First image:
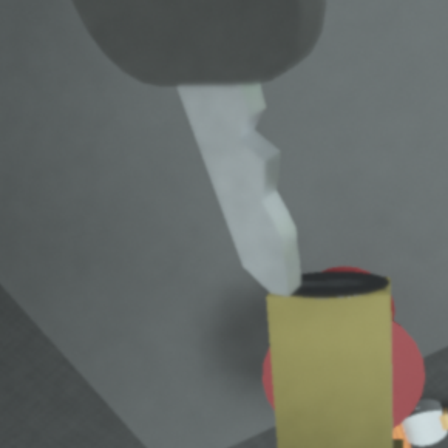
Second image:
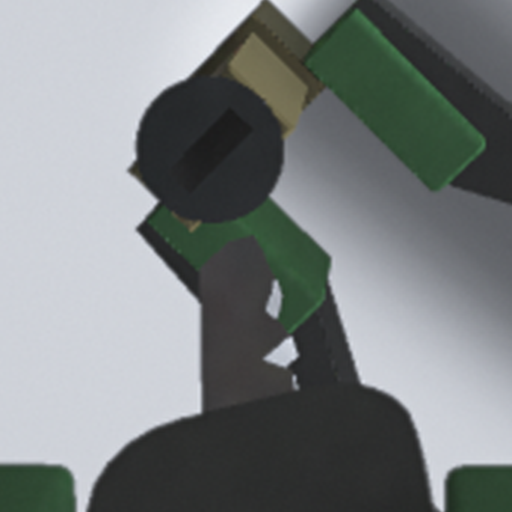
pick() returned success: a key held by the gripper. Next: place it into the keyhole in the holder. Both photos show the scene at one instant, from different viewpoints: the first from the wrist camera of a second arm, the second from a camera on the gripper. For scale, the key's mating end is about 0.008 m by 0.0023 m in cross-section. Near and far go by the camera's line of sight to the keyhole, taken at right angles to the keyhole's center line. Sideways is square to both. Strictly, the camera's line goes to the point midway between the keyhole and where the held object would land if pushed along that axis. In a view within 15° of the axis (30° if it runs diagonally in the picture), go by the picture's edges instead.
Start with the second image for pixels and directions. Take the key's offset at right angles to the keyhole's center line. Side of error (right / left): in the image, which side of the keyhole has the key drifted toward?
Right
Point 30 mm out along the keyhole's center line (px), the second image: (157, 241)

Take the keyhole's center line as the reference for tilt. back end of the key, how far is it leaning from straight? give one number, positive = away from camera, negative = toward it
+16°
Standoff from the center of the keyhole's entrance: 1.5 mm

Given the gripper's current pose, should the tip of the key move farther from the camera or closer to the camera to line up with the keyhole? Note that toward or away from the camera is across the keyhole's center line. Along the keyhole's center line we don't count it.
Closer

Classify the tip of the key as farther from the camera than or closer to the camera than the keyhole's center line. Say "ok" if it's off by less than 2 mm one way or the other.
Farther
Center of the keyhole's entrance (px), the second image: (209, 150)
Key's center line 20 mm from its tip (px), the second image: (251, 395)

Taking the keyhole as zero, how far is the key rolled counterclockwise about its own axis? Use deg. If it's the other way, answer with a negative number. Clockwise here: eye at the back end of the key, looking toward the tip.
-31
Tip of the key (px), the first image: (286, 288)
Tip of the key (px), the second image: (244, 247)

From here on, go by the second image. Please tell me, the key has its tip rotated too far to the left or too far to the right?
Too far to the left.

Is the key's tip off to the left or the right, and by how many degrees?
The left, 14°
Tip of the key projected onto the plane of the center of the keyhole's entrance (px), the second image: (246, 242)
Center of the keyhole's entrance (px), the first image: (331, 283)
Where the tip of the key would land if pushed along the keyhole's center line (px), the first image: (286, 302)
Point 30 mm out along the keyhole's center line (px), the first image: (319, 8)
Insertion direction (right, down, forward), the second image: [0.04, -0.27, 0.96]

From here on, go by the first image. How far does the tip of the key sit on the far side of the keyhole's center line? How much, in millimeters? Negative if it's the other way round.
-7.9

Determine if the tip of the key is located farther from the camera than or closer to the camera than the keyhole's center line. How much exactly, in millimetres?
7.9 mm closer
